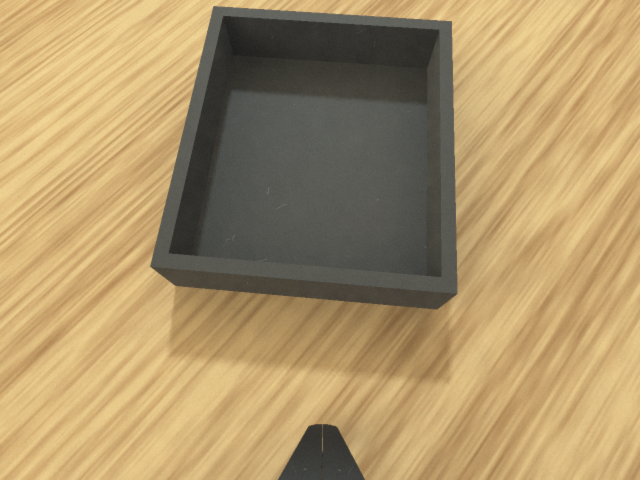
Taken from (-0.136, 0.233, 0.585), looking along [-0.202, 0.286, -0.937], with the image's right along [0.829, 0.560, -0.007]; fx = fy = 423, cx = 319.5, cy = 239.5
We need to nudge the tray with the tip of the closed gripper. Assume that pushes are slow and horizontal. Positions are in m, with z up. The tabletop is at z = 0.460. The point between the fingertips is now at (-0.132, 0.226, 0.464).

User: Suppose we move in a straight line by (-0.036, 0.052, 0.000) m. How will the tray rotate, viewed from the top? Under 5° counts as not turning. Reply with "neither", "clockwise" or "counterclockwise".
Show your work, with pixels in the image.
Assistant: The push goes from (322, 435) to (321, 212).
In the image, it goes mostly up.
The center of mass is at (318, 154).
The push's line passes through the center of mass.
Pushing up, through the center of mass, slides it with almost no turn.
Answer: neither

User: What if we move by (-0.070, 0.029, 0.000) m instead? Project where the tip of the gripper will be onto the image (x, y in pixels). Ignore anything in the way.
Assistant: (189, 214)

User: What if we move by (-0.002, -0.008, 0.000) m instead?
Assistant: (299, 459)

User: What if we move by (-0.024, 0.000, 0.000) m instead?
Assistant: (248, 380)

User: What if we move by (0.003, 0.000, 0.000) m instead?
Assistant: (331, 441)
